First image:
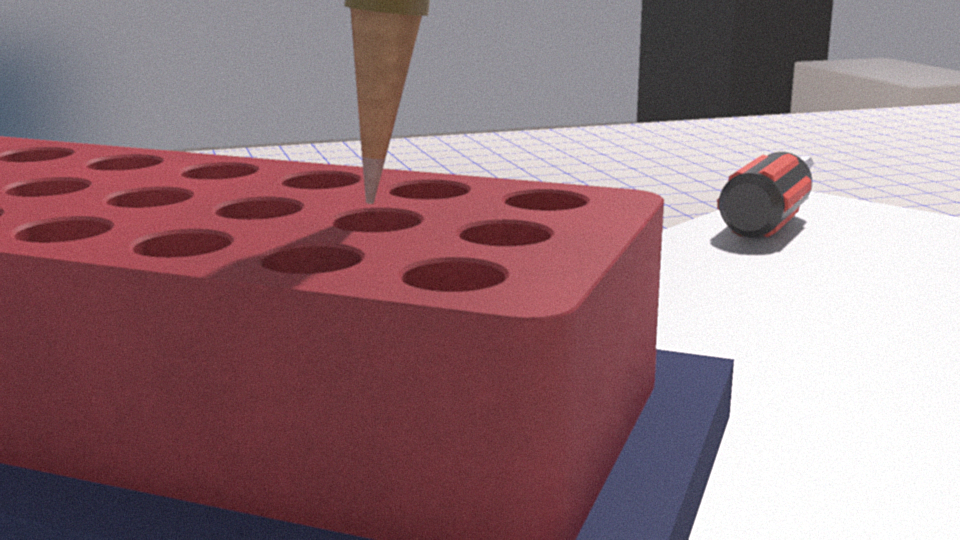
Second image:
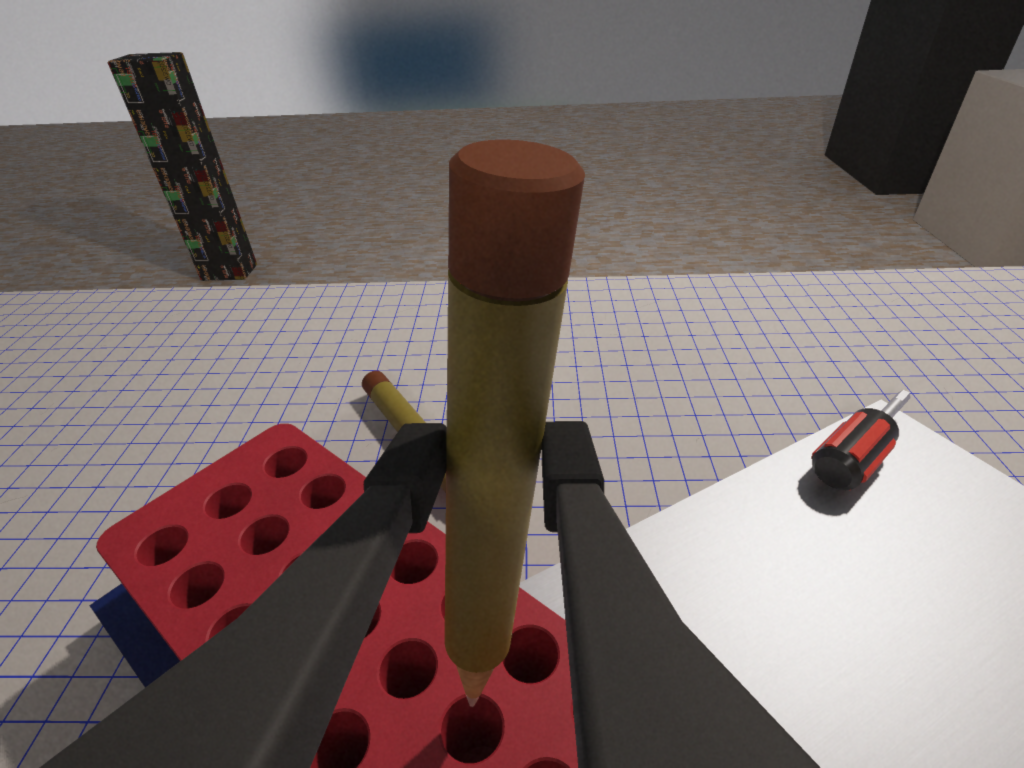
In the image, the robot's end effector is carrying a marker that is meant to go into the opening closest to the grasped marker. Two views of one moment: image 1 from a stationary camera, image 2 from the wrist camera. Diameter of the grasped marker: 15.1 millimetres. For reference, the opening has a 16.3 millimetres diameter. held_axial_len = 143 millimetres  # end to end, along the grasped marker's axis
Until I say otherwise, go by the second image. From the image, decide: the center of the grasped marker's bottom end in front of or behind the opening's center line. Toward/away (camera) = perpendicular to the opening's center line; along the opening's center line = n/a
behind
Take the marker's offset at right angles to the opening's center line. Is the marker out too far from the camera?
Yes
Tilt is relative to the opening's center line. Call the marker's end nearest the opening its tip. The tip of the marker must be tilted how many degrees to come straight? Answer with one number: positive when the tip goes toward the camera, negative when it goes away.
+2°
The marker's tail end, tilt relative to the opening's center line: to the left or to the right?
right
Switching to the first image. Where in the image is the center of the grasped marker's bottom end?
(369, 202)
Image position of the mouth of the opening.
(376, 219)
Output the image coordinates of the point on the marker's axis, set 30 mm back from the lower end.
(383, 41)
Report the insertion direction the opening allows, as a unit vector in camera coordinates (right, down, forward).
[0.00, 0.95, 0.31]
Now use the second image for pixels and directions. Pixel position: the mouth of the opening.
(471, 727)
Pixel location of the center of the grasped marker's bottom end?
(472, 703)
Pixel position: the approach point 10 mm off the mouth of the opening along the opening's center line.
(468, 711)
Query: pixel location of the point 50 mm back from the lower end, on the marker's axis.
(480, 605)
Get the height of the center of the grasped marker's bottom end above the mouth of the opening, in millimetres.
1.9 mm
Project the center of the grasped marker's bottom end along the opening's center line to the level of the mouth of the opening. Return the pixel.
(472, 706)
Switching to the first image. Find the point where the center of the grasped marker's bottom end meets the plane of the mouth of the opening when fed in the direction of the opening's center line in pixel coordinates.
(370, 212)
